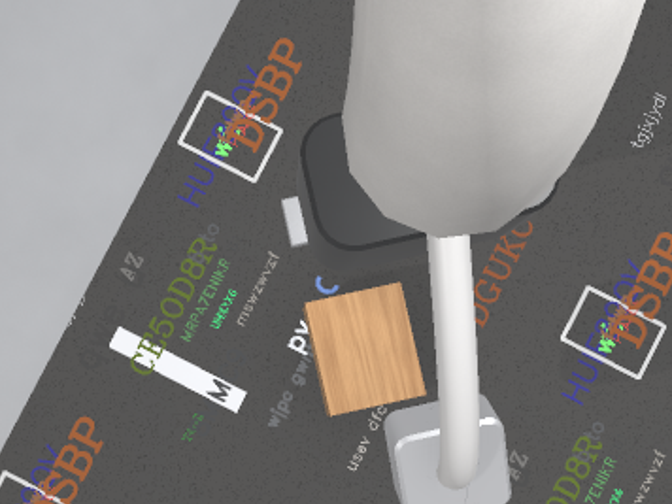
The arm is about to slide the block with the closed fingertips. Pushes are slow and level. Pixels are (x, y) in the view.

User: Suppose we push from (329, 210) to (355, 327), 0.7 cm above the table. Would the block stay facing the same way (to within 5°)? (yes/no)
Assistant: yes
